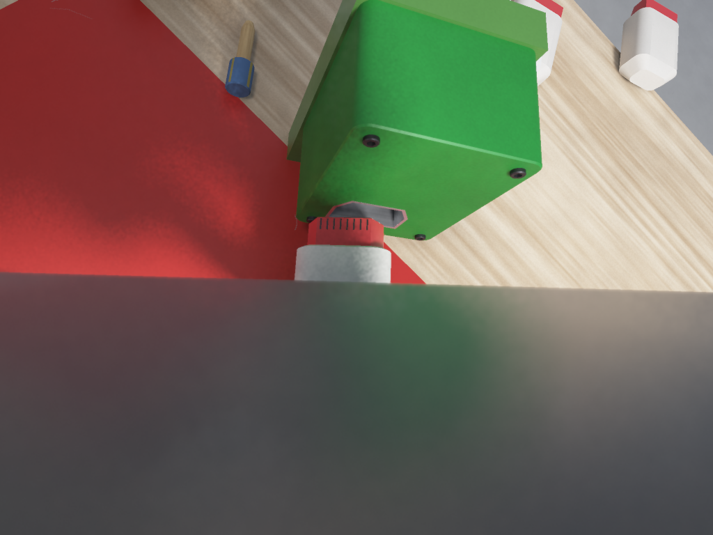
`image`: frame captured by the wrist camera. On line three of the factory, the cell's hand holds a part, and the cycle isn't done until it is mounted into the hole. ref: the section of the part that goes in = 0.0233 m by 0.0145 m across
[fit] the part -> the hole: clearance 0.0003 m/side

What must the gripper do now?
Roll the part 23 degrees clockwise, as seen from its tail end. Shift the part 7.2 mm to the right and 6.7 mm away from the viewer. Then guide it straight in.
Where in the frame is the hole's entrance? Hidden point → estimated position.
(369, 214)
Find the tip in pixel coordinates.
(346, 225)
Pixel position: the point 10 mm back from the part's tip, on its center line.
(344, 256)
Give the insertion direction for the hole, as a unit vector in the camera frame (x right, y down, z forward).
[0.05, -0.96, 0.26]
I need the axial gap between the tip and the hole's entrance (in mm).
6.6
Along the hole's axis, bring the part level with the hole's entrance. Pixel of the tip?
(347, 205)
